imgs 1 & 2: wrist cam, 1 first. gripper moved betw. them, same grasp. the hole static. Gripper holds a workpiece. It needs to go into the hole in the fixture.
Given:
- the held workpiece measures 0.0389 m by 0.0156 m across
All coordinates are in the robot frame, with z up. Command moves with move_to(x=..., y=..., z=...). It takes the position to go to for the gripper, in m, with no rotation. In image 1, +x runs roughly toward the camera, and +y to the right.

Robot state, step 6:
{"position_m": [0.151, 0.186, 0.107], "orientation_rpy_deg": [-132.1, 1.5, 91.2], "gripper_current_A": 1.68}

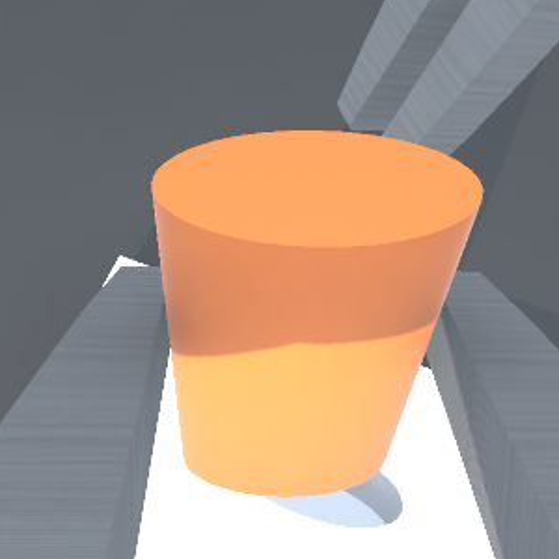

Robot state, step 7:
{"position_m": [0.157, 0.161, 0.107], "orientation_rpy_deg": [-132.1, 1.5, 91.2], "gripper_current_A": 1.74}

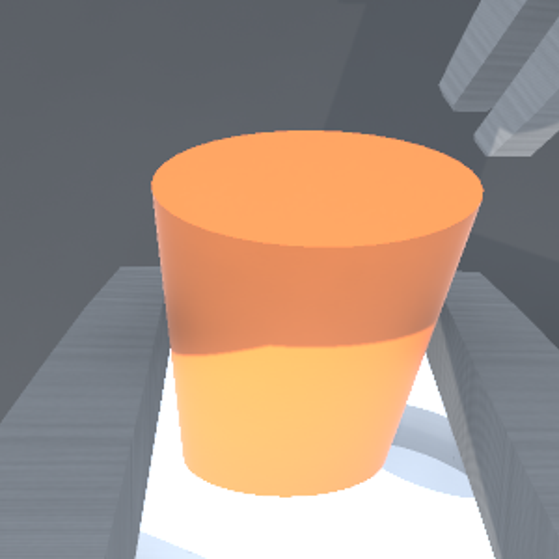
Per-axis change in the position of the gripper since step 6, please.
[0.006, -0.025, 0.000]
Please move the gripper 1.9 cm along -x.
move_to(x=0.138, y=0.161, z=0.107)
